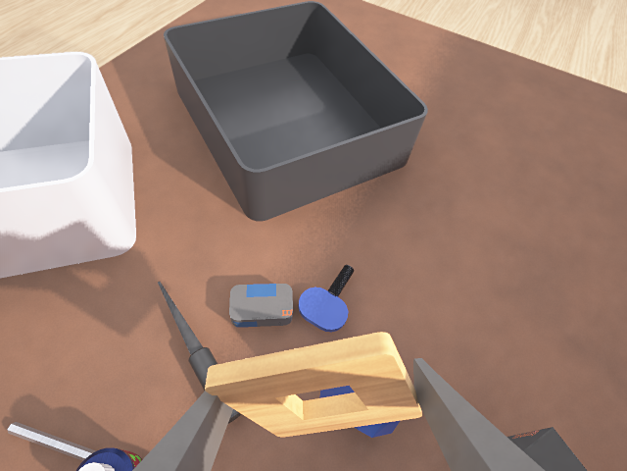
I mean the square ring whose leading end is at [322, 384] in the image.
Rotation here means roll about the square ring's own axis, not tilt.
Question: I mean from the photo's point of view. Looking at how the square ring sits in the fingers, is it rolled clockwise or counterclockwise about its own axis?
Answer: Counterclockwise
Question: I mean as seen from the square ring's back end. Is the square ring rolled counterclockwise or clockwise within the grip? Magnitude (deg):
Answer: Counterclockwise, 17.8°
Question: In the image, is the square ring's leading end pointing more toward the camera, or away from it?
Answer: Away
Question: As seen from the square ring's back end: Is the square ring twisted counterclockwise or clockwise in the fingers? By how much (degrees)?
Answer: Counterclockwise, 17.8°
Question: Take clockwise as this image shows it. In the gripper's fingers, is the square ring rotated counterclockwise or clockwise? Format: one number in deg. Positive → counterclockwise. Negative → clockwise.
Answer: 17.8
